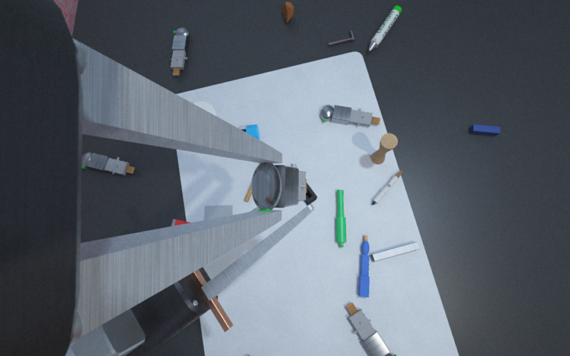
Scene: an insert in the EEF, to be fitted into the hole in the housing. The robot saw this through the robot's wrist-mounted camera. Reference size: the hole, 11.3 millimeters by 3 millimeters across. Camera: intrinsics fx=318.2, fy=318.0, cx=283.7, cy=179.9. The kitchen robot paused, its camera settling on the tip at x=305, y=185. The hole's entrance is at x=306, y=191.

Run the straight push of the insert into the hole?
Not yet. Swing the insert's back end 15° right and 11° up in the image, pivoting on its tip. Turn it 38° counterclockwise, as seen from its back end. Shift the insert 0.5 mm right and 1.6 mm down in the image. Then push it straight in.
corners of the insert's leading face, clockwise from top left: x=304, y=179, x=306, y=179, x=306, y=192, x=304, y=192
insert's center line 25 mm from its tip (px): x=296, y=186
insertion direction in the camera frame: [0.05, 0.21, 0.98]
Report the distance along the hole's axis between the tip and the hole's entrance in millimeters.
Hard to tell when looking along the axis: roughly 4 to 29 mm. A look from the side would help.
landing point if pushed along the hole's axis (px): x=305, y=189
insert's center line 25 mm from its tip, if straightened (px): x=306, y=178
